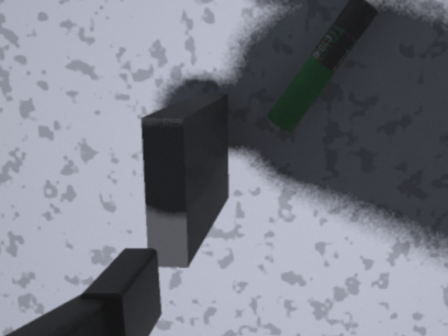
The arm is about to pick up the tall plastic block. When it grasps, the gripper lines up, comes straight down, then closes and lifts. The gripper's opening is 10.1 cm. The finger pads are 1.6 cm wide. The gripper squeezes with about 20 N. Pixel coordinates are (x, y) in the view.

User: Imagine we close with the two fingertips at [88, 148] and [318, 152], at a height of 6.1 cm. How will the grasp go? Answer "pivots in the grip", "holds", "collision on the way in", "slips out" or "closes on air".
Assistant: holds
